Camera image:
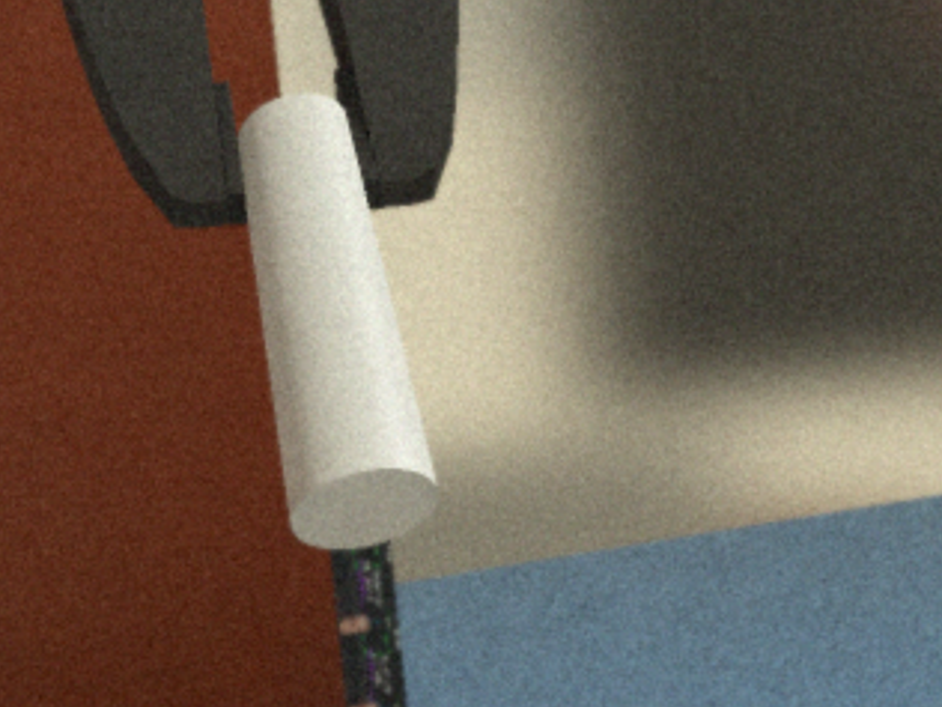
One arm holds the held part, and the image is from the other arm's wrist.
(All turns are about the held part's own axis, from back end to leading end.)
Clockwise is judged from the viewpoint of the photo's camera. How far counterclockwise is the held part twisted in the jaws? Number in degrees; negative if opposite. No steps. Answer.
14.3
